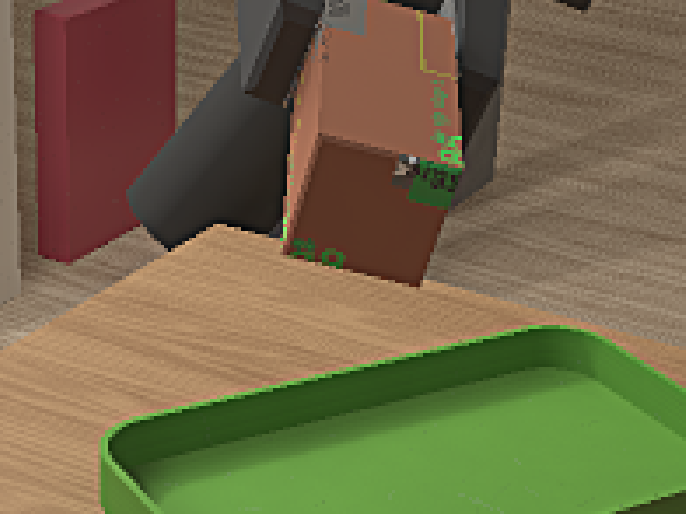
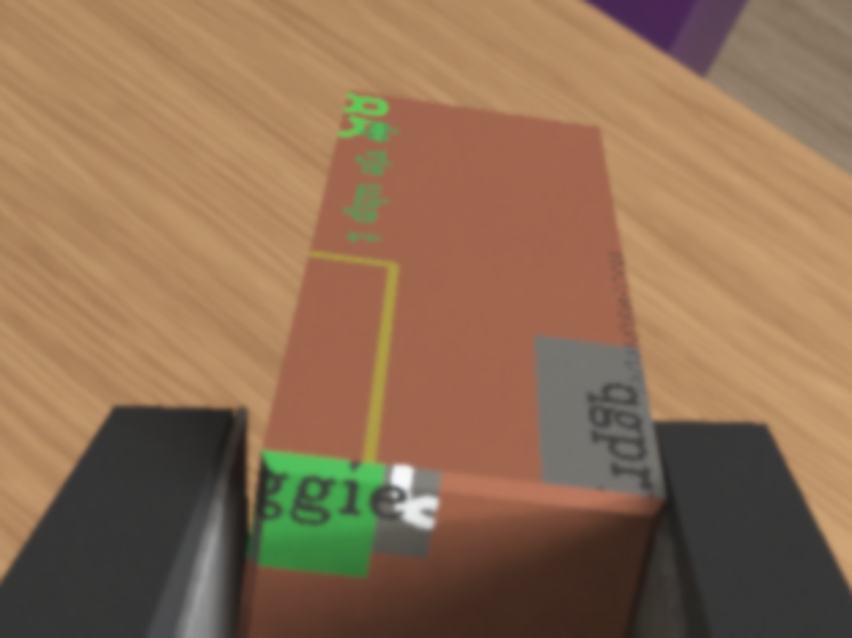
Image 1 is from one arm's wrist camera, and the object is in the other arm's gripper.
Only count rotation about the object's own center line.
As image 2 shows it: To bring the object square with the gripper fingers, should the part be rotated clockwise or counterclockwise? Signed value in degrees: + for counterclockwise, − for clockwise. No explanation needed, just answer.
+6.4
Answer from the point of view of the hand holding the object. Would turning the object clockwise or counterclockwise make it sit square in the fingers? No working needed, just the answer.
counterclockwise
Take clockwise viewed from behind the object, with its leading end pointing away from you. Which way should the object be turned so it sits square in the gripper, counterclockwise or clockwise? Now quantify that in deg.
counterclockwise, 6.4 degrees
